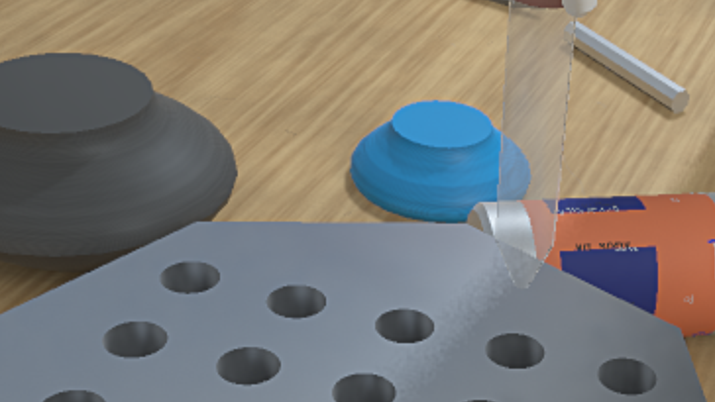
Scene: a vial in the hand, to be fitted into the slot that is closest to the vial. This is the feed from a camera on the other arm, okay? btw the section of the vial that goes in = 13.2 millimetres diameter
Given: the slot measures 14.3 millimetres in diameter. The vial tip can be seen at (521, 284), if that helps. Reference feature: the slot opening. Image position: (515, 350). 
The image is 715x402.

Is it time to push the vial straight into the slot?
Yes. It's lined up and straight, so push it straight in.
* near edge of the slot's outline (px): (513, 368)
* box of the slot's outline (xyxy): [485, 333, 544, 369]
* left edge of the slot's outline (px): (485, 348)
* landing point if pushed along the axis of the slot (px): (516, 350)
